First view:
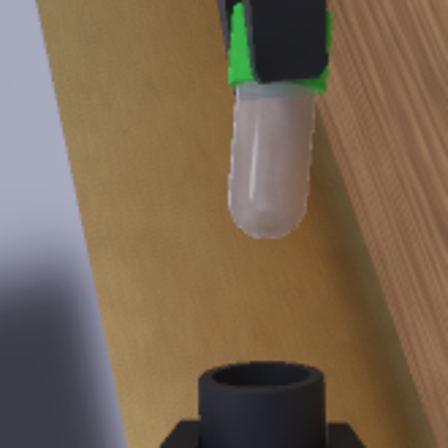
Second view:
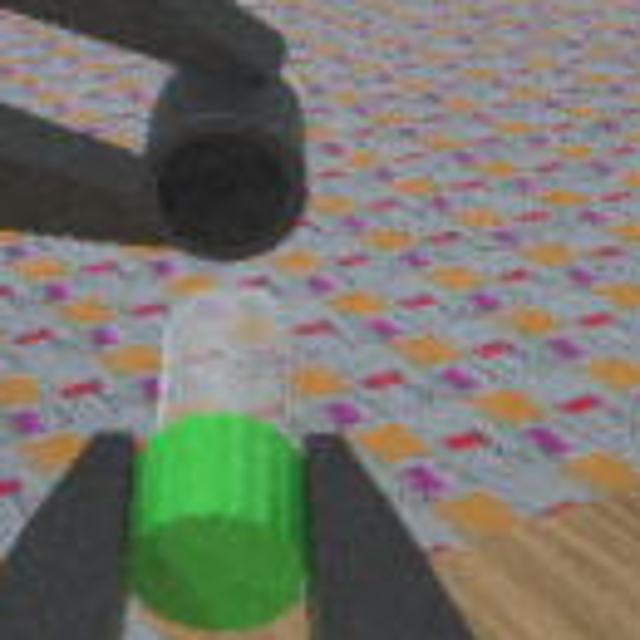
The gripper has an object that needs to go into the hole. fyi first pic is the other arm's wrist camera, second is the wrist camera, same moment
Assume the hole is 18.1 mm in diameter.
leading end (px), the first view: (264, 238)
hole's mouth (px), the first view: (261, 374)
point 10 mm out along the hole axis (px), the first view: (259, 321)
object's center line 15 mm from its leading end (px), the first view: (271, 156)
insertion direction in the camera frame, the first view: [0.02, 0.99, 0.10]
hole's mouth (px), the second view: (222, 191)
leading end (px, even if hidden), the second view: (228, 304)
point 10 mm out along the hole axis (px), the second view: (219, 229)
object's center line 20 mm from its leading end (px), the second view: (222, 423)
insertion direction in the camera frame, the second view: [0.06, -0.47, 0.88]
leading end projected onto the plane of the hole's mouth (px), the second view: (235, 201)
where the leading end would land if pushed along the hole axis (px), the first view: (267, 372)
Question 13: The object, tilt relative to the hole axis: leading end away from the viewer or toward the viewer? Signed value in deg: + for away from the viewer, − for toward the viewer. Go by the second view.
-6
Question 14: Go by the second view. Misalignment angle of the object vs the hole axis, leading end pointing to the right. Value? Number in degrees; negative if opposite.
-1
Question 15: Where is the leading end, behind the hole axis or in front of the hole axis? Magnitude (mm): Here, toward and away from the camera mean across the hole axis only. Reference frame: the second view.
behind, 1 mm
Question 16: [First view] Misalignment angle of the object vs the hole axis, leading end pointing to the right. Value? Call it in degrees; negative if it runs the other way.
-6
